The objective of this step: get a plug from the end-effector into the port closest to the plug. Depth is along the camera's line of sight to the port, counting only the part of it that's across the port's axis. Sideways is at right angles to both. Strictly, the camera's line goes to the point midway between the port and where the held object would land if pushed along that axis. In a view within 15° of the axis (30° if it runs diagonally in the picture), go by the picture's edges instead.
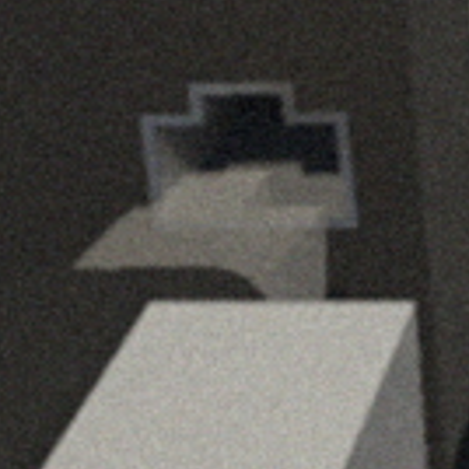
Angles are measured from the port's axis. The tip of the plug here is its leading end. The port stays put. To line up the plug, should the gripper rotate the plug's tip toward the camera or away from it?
Rotate the tip 9.7° toward the camera.

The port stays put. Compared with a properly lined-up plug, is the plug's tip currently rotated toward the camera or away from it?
The tip is rotated 9.7° away from the camera.

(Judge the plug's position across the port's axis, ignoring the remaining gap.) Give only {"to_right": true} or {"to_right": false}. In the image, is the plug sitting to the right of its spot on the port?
{"to_right": true}
